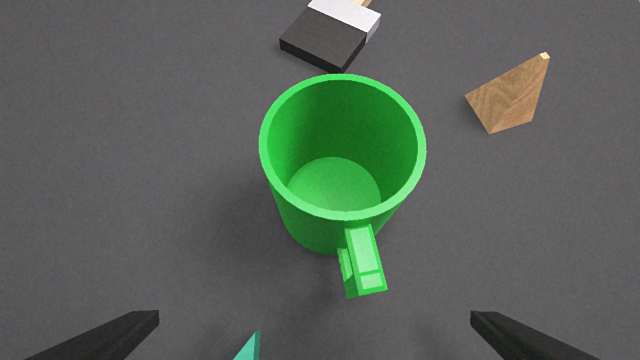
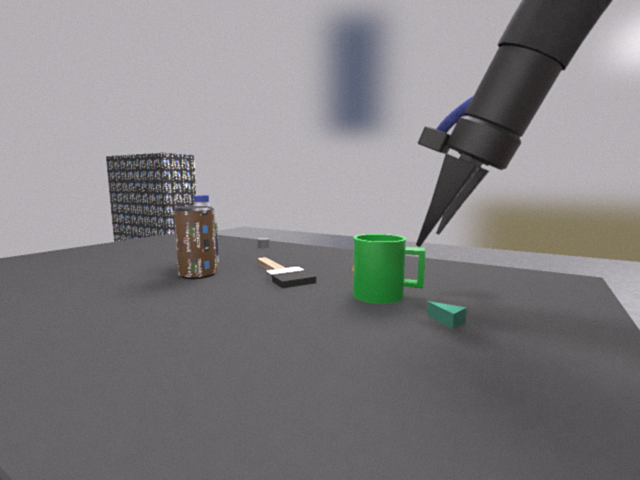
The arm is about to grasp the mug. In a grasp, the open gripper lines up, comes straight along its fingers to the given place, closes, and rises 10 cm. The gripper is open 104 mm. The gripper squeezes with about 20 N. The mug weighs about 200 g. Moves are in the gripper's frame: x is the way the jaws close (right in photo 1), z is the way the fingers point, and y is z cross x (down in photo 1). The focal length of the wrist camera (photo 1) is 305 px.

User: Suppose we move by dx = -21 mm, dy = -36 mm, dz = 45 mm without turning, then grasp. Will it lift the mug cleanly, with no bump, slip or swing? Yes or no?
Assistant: No

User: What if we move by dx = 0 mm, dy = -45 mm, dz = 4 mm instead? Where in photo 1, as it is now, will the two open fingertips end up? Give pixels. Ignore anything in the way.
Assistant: (164, 180) and (467, 182)

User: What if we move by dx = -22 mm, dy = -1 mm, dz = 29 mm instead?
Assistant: (143, 281) and (386, 282)

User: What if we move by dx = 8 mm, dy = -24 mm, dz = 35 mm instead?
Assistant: (217, 224) and (448, 225)

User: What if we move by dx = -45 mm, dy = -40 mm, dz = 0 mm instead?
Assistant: (19, 197) and (336, 198)

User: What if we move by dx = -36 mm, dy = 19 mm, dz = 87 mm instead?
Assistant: (174, 279) and (341, 279)

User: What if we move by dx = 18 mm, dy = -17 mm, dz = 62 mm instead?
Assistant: (251, 229) and (445, 230)

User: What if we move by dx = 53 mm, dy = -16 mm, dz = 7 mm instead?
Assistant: (319, 264) and (606, 265)

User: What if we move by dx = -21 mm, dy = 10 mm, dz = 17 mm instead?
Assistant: (130, 319) and (395, 319)
